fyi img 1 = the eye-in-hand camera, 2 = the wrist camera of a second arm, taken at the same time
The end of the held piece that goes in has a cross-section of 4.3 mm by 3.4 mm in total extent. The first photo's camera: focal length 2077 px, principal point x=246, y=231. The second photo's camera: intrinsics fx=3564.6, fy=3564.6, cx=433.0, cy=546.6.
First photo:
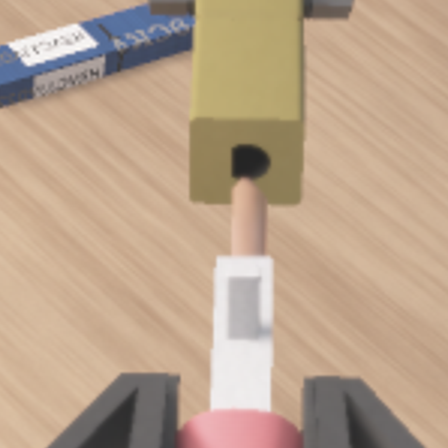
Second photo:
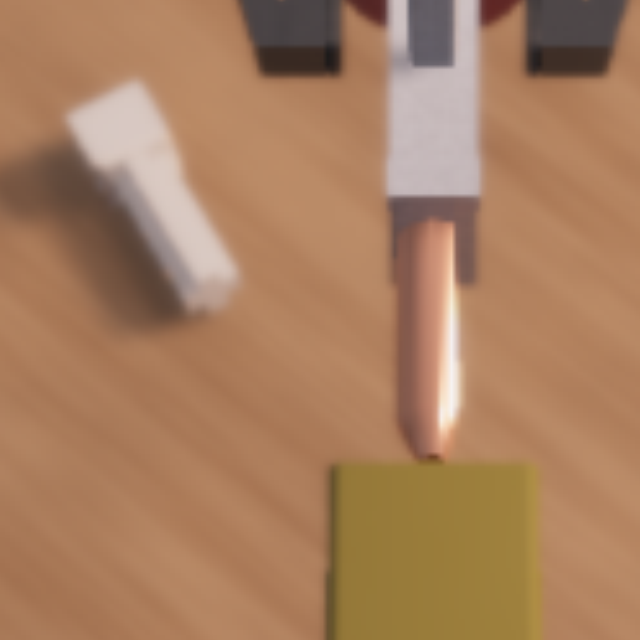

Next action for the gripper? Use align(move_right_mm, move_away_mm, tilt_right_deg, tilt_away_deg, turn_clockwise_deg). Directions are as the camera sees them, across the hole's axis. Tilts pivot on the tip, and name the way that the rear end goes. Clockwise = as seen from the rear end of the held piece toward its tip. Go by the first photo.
align(0.0, 0.0, 0, 0, 0)
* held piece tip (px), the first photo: x=245, y=185
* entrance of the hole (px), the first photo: x=246, y=162
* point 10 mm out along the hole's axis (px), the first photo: x=244, y=230
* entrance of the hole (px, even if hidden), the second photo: x=433, y=516
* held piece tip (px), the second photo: x=433, y=463
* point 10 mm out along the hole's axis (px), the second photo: x=433, y=364
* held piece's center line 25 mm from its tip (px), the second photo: x=433, y=104
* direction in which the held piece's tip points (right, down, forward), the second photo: [0.00, 0.86, -0.50]
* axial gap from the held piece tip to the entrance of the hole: 3 mm
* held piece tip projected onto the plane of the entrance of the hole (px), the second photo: x=433, y=516
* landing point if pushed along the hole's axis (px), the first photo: x=246, y=162
